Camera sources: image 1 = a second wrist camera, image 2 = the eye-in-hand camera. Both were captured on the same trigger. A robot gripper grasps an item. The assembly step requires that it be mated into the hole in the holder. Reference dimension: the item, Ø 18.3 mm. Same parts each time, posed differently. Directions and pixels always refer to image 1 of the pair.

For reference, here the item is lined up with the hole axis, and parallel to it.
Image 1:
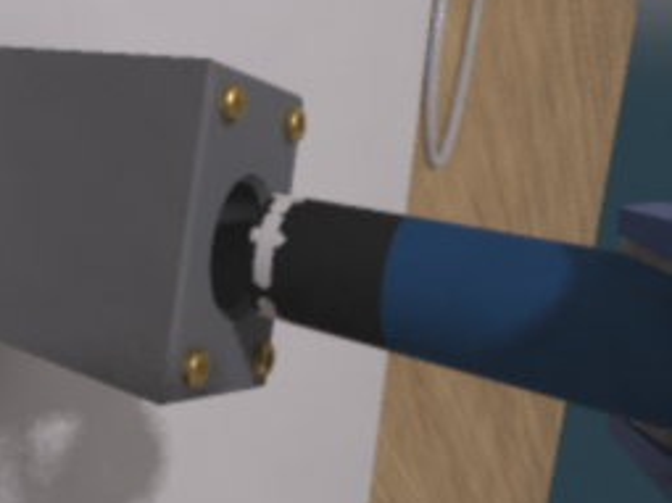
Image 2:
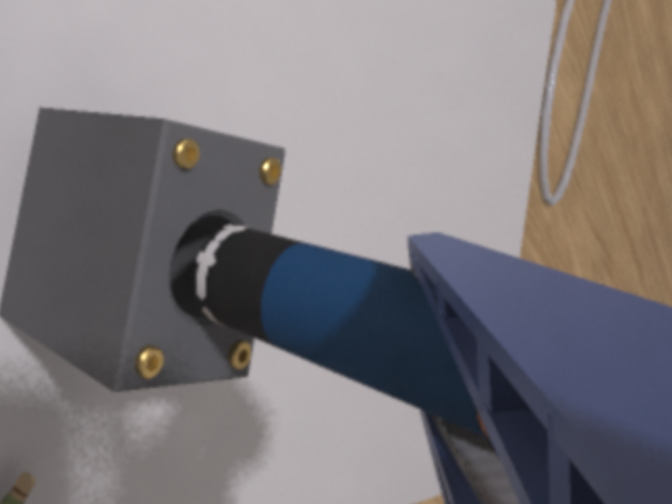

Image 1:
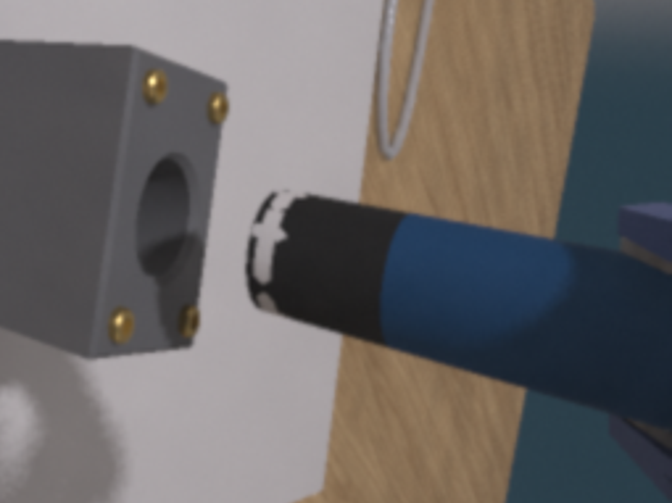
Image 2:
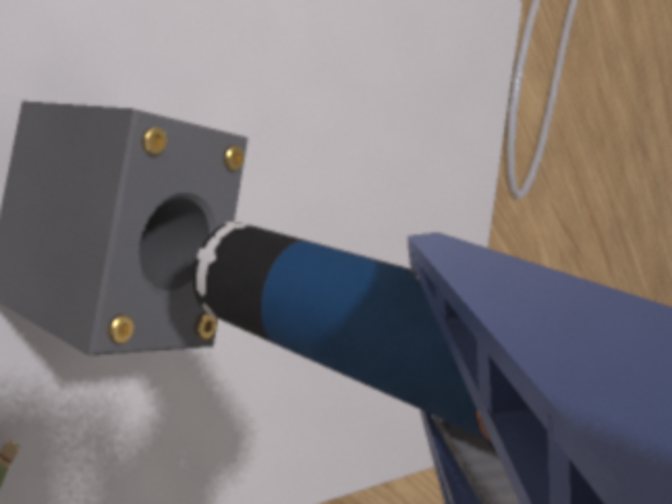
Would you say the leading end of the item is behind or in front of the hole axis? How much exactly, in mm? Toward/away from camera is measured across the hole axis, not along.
in front, 3.0 mm
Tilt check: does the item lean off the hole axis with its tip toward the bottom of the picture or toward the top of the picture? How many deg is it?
up, 1.3 deg
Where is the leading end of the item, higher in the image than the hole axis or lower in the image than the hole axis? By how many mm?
lower, 1.3 mm
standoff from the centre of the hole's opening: 17.1 mm

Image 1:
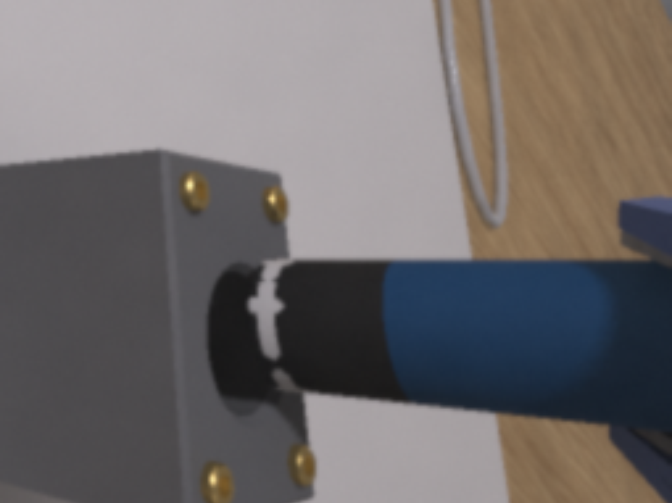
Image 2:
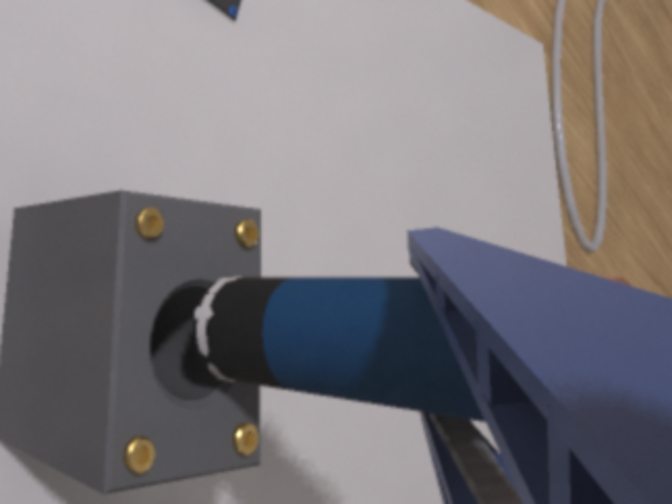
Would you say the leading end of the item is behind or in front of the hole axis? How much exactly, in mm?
behind, 5.6 mm
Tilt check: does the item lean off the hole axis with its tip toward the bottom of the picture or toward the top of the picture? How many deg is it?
down, 1.2 deg
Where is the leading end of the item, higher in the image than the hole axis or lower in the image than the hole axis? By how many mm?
higher, 3.0 mm
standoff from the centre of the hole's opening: 1.2 mm

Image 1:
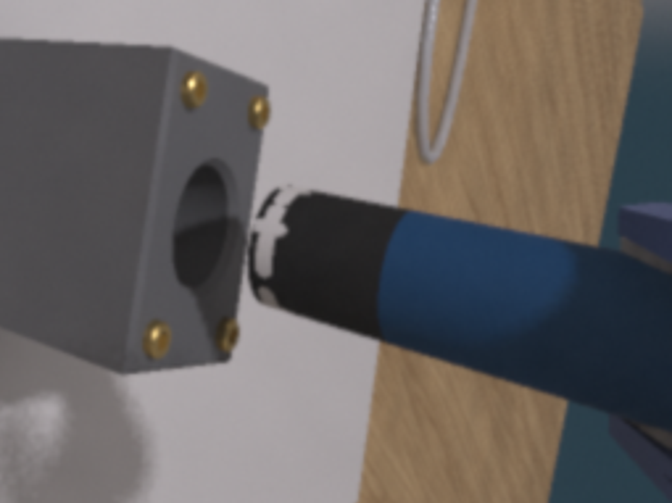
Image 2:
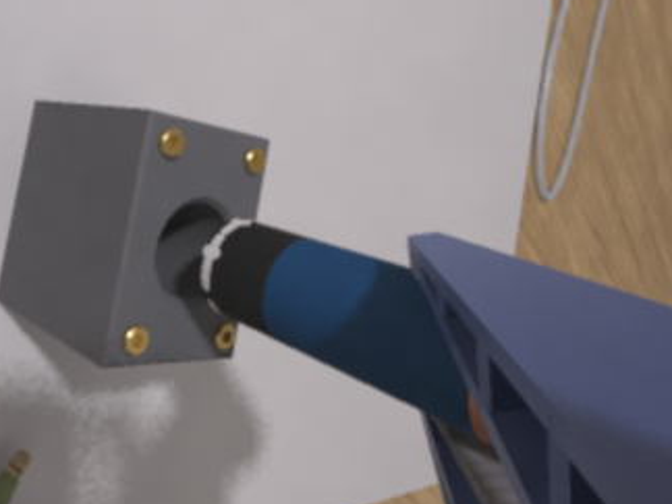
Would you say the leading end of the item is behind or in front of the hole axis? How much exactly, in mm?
behind, 0.1 mm
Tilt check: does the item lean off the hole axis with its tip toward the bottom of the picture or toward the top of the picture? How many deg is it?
up, 1.8 deg
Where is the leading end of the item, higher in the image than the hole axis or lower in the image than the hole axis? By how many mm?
lower, 0.3 mm
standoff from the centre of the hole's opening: 10.1 mm
